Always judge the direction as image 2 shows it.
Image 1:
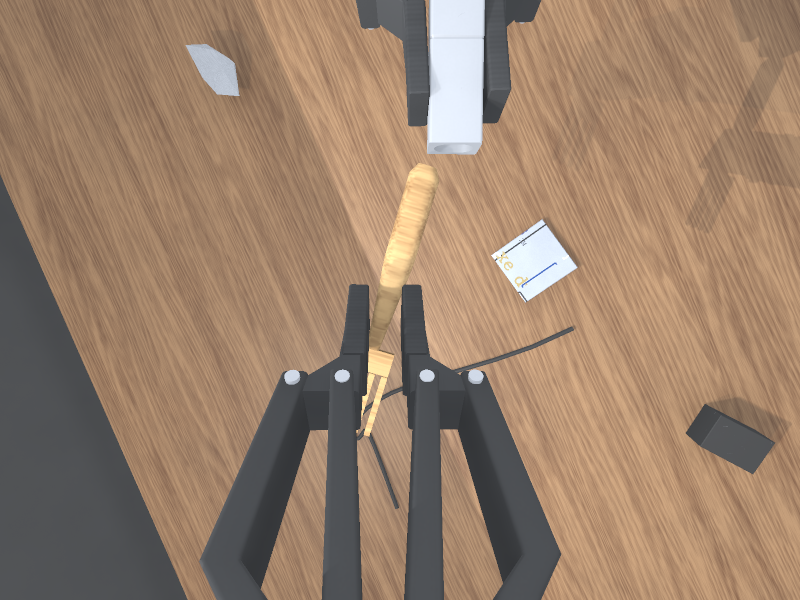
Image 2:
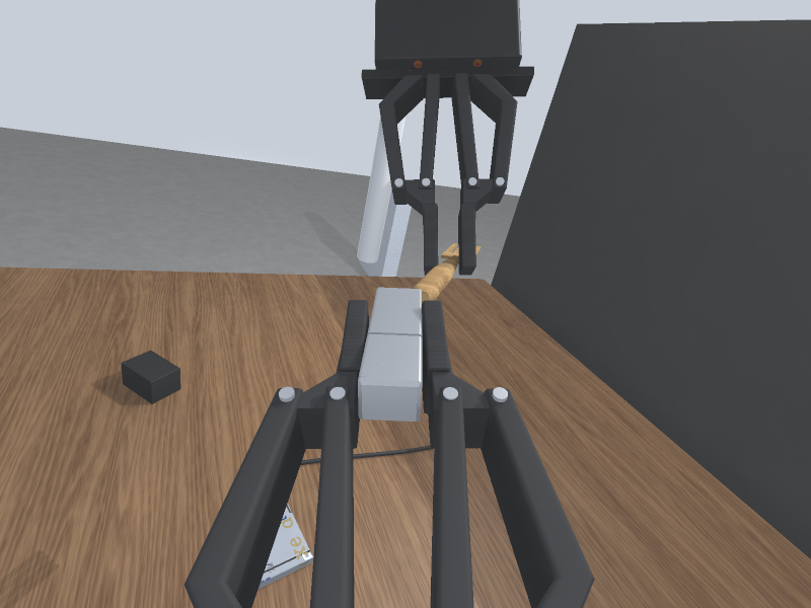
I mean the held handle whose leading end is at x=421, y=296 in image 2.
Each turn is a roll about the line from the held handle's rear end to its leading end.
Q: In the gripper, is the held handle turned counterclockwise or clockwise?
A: Clockwise
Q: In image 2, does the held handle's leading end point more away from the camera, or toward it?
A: Toward
